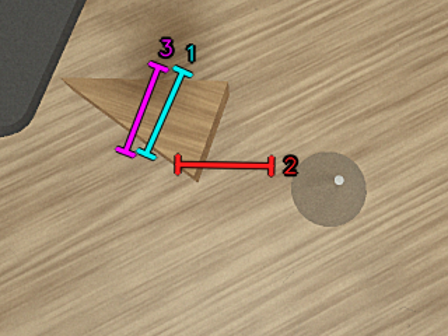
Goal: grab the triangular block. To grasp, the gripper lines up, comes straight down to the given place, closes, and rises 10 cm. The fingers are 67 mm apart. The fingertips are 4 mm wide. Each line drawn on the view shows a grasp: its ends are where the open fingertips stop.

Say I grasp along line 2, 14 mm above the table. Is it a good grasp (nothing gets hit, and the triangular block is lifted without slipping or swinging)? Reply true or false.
false
